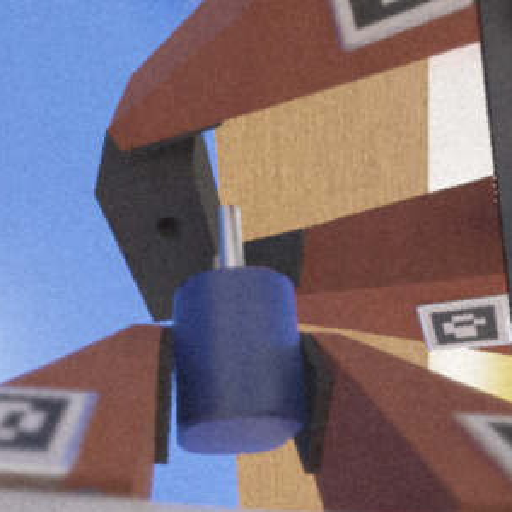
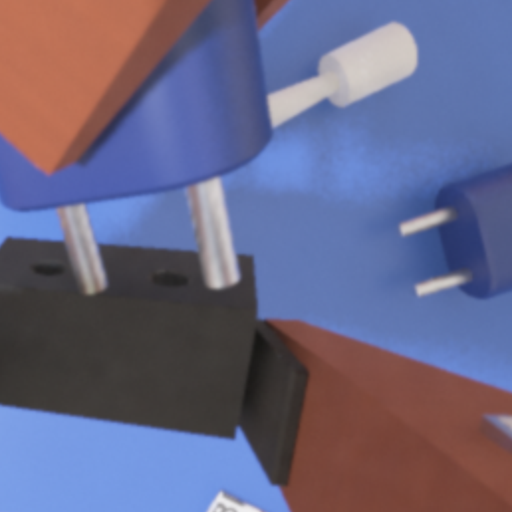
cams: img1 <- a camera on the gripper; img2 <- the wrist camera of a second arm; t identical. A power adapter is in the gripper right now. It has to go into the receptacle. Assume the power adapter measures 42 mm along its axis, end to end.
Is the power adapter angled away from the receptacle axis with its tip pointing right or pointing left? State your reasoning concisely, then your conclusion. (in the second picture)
Tip at [154, 287]
20 mm back along its center line: [119, 145]
If it were straight, that would be at [167, 139]
The difference has a component of 47.6 px left
At about 8.16 px/mm, that's 47.6 / 8.16 = 5.8 mm
Its rear end leans asin(5.8 / 20) = 17° that way, so its tip points right
Answer: right
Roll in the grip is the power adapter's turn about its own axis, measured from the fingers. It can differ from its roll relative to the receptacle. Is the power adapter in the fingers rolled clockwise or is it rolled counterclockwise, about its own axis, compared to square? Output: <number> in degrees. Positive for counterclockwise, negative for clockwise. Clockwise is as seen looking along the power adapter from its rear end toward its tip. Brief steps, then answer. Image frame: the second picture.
Across its tip, its midline runs from [82, 291] to [239, 282]
Square in the fingers, that would run from [81, 291] to [239, 282]
So it's rolled about 1° clockwise
Answer: -1
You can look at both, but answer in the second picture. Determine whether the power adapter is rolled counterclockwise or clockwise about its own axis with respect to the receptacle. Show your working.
Across its tip, its midline runs from [82, 291] to [239, 282]
Matched to the receptacle, that would run from [74, 301] to [242, 271]
So it's rolled about 17° clockwise
Answer: clockwise
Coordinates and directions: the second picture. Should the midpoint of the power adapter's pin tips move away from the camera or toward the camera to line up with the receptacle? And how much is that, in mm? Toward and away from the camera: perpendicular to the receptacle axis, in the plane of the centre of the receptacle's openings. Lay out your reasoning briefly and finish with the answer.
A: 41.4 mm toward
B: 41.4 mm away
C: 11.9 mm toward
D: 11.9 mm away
The second picture: tip at [154, 287], receptacle at [108, 272]
The first picture: tip at [222, 235], receptacle at [180, 260]
Let g be the gap along the axis, d the offset away from the second picture's camera, and s the offset to the right in the second picture
s ≈ 6.8 mm
In the second picture it looks -1.8 mm out along the axis: 0.92 g + 0.4 d - 0.01 s = -1.8
In the first picture it looks 8.4 mm across the axis (right is positive): -0.92 d - 0.38 s = 8.4
Solving: g = 3.3 mm, d = -11.9 mm
Answer: D
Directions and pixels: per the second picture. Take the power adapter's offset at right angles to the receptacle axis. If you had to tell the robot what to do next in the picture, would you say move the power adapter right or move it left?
I'd say move it left.
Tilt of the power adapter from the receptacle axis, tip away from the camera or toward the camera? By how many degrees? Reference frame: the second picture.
toward, 1°
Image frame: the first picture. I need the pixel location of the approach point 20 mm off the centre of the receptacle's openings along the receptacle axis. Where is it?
[176, 330]
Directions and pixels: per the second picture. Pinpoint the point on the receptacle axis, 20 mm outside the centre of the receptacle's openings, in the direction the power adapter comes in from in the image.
[115, 143]
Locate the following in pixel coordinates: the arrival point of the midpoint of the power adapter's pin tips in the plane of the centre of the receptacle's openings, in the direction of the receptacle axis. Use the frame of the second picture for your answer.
[152, 308]
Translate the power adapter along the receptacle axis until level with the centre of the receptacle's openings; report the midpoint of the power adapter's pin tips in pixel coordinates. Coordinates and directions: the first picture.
[222, 225]
